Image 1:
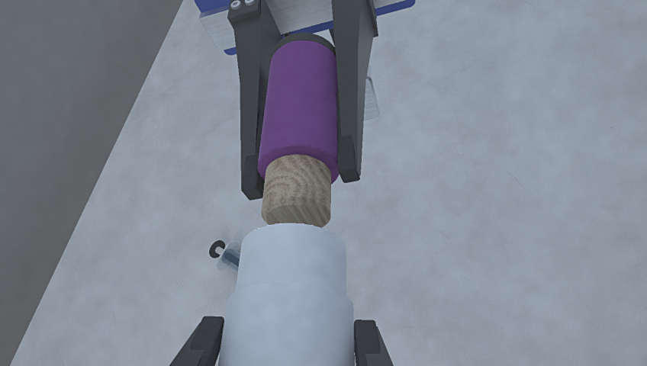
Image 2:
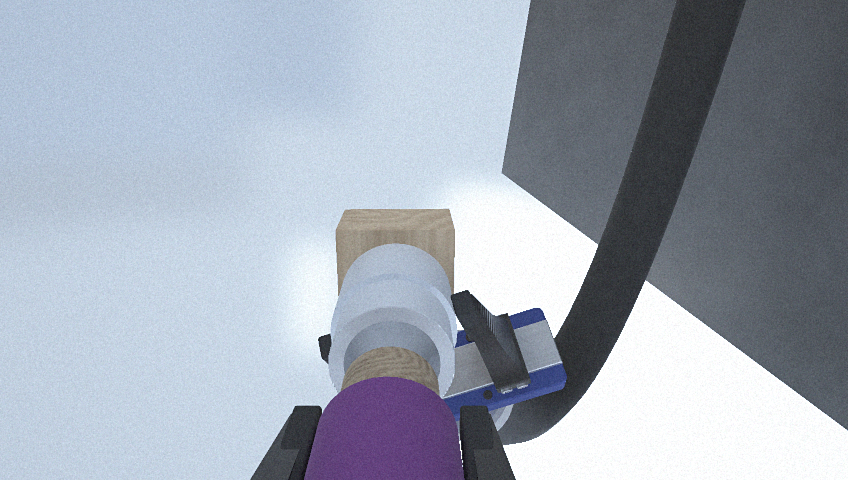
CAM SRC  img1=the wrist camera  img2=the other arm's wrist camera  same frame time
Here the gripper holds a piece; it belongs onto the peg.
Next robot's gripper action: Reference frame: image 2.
It's lined up and straight, so push it straight on.
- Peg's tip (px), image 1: [295, 220]
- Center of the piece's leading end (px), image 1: [294, 248]
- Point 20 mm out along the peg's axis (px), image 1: [292, 270]
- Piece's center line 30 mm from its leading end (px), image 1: [289, 334]
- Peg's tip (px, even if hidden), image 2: [390, 386]
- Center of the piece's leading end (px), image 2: [392, 365]
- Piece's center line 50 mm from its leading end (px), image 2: [396, 298]
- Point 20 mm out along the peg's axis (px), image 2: [392, 351]
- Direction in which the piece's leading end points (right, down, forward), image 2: [0.02, 0.29, -0.96]
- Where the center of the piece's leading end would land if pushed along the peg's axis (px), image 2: [390, 386]
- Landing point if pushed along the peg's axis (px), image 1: [295, 220]
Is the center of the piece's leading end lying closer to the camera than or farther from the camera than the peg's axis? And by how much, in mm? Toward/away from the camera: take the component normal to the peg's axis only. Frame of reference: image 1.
0.0 mm
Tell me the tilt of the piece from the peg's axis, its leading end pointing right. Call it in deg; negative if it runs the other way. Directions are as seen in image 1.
0
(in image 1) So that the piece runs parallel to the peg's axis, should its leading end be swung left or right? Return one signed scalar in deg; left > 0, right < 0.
0
